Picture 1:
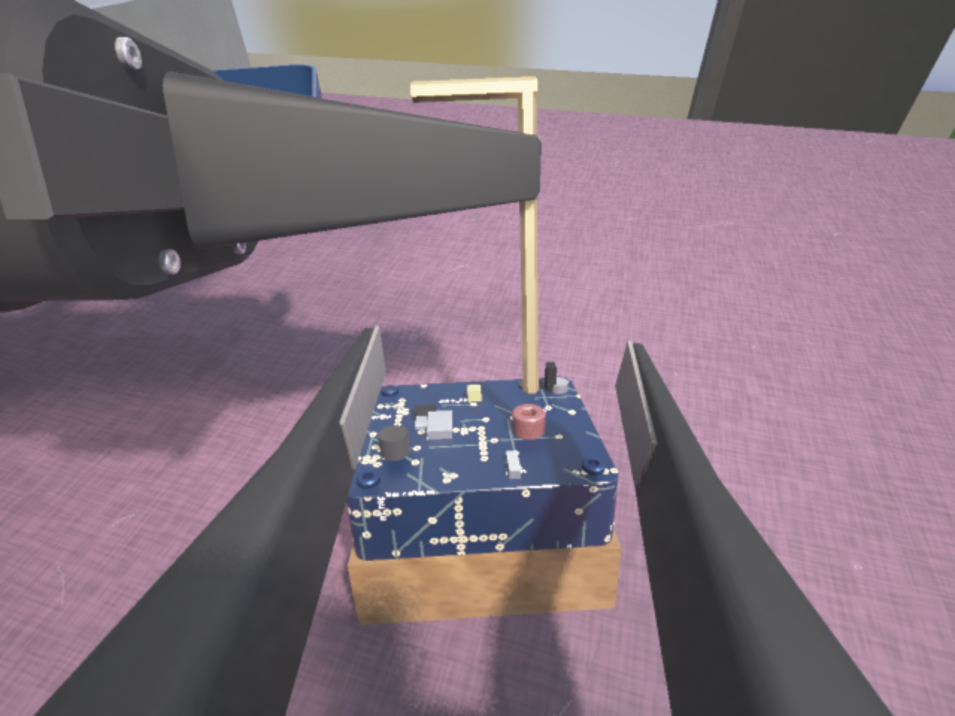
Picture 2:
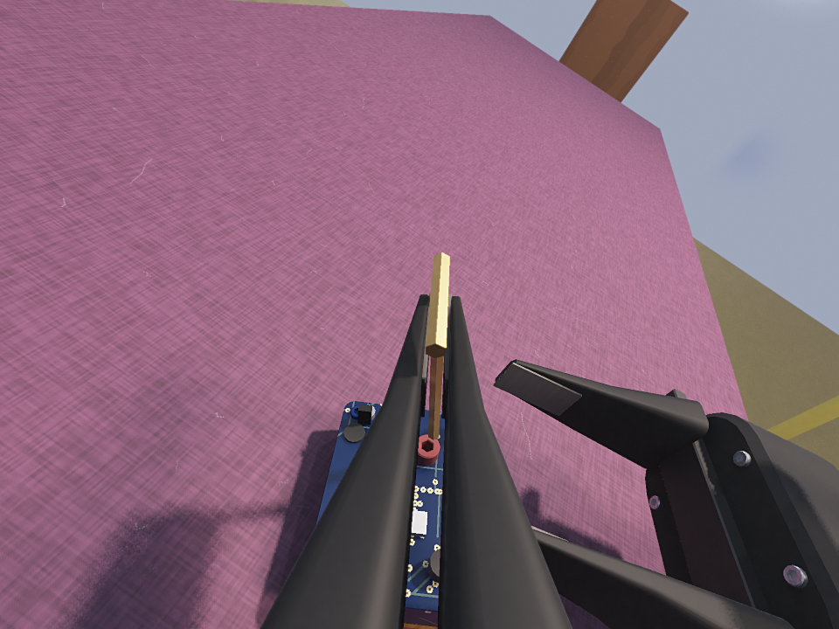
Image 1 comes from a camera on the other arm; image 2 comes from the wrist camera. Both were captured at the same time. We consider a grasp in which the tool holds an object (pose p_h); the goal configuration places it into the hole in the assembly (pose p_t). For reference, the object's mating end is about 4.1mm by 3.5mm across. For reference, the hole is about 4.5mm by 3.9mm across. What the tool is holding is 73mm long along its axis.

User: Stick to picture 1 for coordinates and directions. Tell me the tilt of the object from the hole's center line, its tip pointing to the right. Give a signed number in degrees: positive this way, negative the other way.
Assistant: +1
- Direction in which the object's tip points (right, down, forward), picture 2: [0.00, 0.72, 0.69]
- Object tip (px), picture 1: (530, 391)
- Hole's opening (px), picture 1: (528, 411)
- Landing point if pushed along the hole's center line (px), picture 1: (530, 414)
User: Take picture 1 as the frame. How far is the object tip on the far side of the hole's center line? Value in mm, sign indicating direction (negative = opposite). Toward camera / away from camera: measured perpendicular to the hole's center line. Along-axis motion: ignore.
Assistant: -1
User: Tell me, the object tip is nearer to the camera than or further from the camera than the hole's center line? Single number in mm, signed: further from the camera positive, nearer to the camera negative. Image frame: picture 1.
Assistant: -1
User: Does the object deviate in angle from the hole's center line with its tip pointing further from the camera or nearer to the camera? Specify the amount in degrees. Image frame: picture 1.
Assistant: Nearer, 6 deg
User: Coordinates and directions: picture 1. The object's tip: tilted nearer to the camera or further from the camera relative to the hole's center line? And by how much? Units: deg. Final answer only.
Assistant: Nearer, 6 deg
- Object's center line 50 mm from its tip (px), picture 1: (528, 189)
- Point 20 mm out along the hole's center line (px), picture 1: (529, 342)
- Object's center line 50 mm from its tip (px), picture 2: (438, 331)
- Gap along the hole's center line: 7 mm
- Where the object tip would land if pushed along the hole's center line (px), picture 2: (431, 445)
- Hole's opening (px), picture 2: (427, 445)
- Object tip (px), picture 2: (433, 435)
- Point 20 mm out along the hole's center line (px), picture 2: (434, 413)
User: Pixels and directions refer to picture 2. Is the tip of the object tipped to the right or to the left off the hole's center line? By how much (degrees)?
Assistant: Right, 6 deg
